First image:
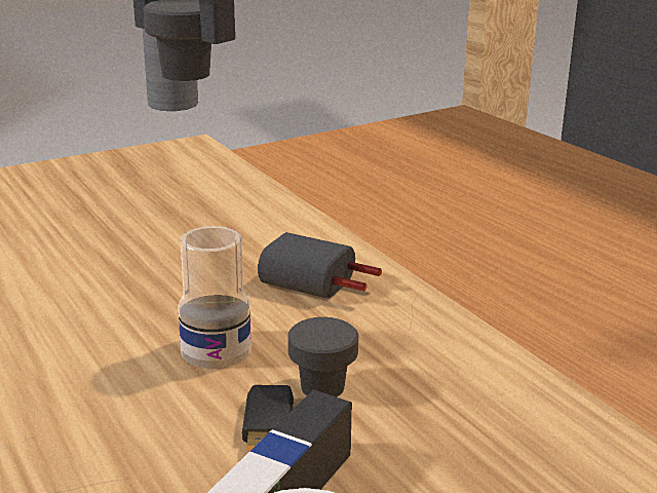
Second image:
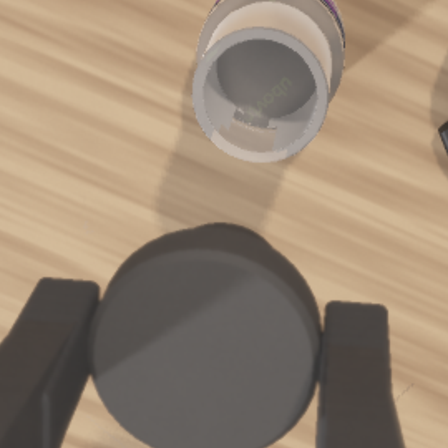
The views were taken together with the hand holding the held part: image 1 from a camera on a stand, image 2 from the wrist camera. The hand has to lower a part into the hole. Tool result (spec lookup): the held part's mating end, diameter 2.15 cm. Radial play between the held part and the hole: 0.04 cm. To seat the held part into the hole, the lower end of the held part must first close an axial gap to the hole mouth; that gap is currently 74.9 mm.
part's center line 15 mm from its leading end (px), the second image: (212, 323)
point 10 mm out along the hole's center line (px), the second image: (256, 109)
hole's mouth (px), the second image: (260, 96)

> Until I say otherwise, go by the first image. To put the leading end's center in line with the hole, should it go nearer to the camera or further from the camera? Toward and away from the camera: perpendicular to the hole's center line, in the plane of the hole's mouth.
further

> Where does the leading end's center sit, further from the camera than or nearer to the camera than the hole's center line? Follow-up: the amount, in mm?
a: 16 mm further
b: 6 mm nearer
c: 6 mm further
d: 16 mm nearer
b
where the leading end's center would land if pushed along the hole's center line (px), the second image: (257, 143)
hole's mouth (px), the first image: (211, 238)
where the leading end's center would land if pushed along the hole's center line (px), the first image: (195, 244)
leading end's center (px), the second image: (222, 283)
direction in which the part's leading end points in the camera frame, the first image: [-0.01, 0.91, 0.42]
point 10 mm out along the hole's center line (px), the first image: (210, 217)
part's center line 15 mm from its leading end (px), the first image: (184, 37)
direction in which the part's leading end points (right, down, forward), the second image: [0.04, -0.43, 0.90]
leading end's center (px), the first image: (186, 74)

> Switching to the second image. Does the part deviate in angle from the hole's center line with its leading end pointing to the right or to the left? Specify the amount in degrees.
0°
